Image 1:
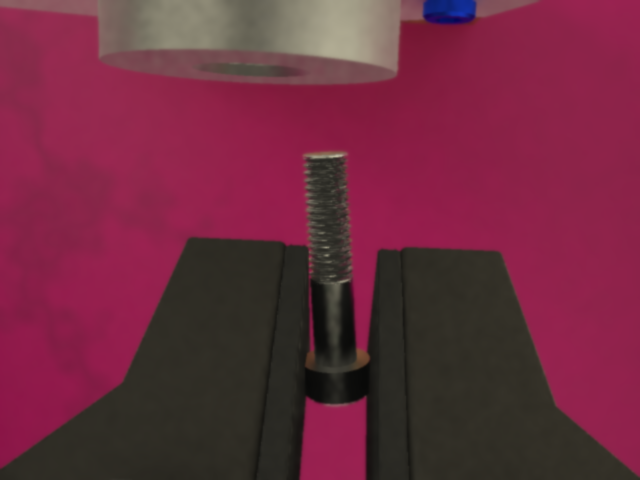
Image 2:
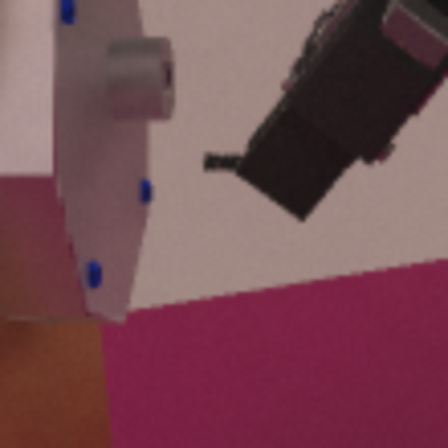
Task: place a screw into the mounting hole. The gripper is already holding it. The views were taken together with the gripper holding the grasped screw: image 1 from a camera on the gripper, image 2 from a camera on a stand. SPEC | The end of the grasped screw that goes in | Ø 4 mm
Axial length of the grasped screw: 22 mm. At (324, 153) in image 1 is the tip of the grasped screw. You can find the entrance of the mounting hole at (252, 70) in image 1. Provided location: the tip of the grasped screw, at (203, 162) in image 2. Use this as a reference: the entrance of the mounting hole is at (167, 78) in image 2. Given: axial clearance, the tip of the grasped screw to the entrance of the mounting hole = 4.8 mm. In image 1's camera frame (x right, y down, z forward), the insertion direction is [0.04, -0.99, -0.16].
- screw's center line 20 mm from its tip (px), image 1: (336, 372)
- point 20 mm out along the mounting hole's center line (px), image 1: (244, 407)
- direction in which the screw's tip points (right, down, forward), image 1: [-0.05, -0.98, -0.21]
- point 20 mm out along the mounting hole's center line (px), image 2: (273, 78)
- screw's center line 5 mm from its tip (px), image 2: (229, 162)
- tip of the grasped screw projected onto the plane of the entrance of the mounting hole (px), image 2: (178, 162)
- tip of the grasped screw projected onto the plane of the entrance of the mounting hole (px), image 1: (327, 95)
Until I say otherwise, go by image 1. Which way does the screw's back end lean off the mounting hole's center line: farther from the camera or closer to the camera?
farther
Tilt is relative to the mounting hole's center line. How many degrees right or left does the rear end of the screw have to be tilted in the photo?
5° left.
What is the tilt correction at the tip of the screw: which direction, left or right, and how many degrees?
Right, 5°
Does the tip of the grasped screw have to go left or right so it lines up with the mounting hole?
left
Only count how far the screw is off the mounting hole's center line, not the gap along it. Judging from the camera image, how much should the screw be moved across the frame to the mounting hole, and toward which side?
5 mm toward the left
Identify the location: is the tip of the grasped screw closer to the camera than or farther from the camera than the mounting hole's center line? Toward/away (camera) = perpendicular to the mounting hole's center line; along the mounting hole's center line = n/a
farther
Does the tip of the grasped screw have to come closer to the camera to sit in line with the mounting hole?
yes
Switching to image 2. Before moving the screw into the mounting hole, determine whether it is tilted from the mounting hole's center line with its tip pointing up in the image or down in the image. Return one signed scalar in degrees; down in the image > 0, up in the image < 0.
-2
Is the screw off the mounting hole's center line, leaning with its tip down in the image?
no
